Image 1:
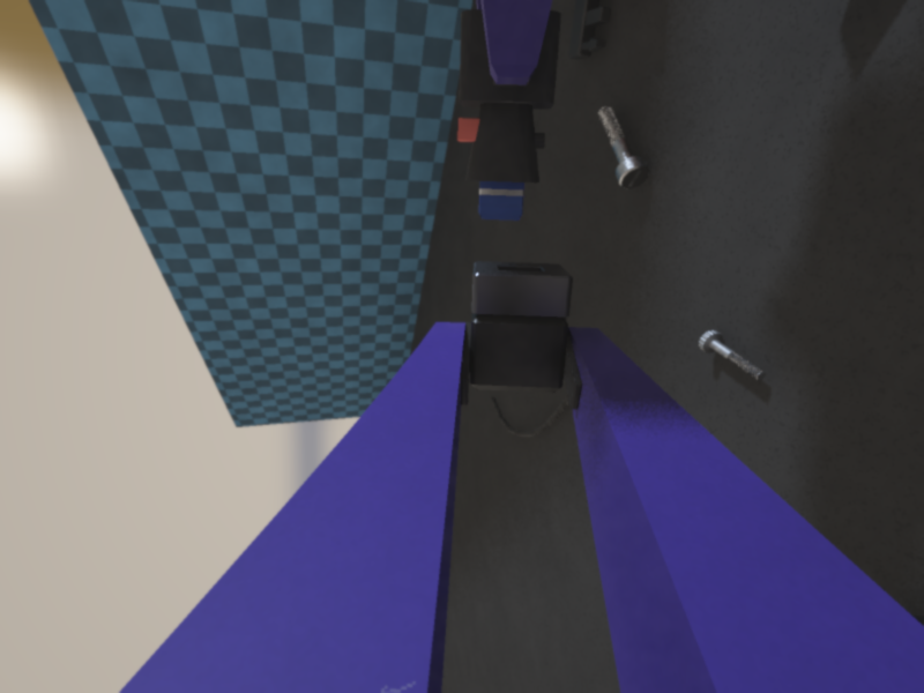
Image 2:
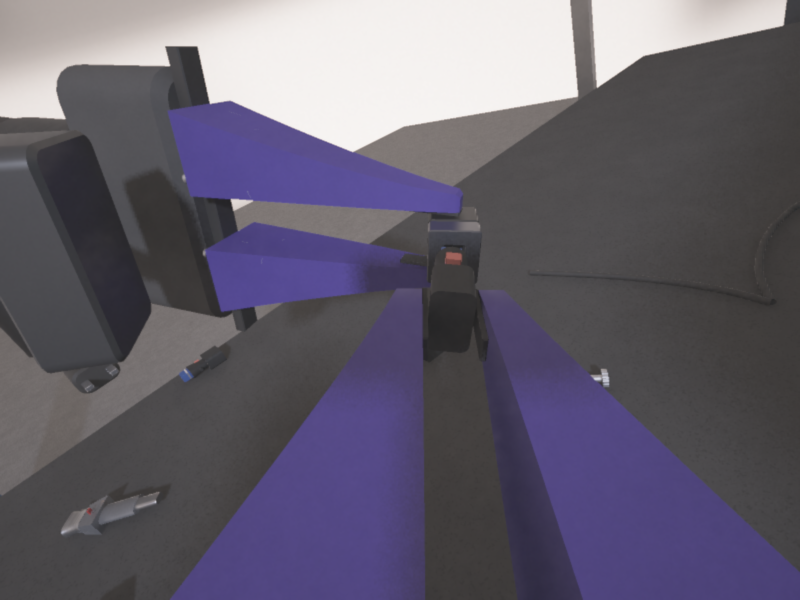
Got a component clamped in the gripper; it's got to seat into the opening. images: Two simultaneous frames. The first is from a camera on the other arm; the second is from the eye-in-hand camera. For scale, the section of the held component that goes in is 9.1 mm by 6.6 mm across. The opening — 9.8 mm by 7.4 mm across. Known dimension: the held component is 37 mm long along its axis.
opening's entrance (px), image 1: [520, 268]
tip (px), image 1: [500, 218]
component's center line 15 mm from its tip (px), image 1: [504, 143]
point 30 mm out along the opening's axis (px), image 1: [529, 122]
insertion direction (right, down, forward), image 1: [-0.03, 0.95, 0.30]
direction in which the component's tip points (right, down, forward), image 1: [-0.03, 0.94, 0.33]
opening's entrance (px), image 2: [453, 258]
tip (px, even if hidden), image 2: [450, 258]
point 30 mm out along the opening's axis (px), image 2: [458, 303]
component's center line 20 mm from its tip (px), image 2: [450, 289]
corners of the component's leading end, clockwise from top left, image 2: [442, 247], [460, 248], [457, 270], [440, 268]
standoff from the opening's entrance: 10.8 mm
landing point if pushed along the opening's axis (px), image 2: [449, 245]
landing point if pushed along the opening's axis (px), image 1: [497, 268]
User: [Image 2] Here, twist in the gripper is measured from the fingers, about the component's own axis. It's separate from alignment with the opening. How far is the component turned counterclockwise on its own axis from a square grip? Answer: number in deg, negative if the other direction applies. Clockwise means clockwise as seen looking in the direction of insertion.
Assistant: -3
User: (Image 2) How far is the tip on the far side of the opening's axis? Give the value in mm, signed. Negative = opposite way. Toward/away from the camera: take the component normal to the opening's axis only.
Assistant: -5.3
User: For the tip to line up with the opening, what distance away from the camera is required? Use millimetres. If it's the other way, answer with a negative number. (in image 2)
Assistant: 5.3
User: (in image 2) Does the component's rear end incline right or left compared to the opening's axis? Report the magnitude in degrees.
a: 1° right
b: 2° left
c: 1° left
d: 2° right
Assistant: b
